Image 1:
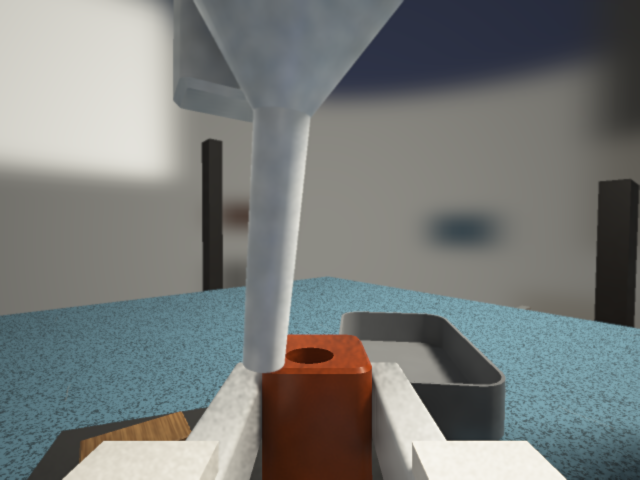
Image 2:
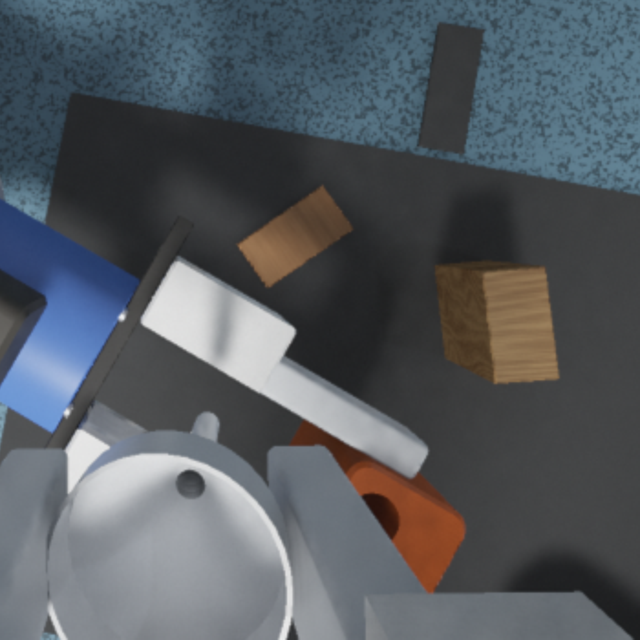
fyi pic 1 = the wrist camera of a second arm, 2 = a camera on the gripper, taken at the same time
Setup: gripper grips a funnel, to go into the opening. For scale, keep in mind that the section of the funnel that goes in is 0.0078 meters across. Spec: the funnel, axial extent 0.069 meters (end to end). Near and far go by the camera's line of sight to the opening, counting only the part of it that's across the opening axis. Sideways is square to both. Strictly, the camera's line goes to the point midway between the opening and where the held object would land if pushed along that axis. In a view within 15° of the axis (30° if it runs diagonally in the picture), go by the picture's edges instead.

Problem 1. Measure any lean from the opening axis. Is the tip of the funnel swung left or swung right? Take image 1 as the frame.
It's swung left.
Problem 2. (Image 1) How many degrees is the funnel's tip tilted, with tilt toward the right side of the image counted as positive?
-5°
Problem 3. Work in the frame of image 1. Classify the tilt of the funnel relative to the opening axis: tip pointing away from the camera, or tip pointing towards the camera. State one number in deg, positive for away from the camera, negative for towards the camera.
8
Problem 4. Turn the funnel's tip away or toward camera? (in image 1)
toward
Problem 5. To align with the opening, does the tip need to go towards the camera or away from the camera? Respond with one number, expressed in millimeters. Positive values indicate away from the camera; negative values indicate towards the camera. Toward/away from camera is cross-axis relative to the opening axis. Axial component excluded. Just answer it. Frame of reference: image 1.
60
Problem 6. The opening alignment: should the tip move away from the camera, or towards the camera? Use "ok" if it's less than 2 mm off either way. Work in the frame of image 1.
Away
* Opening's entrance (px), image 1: (309, 355)
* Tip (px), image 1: (263, 362)
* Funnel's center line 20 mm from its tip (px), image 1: (273, 230)
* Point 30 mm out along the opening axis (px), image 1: (309, 266)
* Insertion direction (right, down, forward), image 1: [0.00, 1.00, -0.02]
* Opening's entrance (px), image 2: (372, 520)
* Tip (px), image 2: (207, 423)
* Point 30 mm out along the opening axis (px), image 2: (413, 581)
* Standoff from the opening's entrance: 19 mm
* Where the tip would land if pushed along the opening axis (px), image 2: (203, 401)
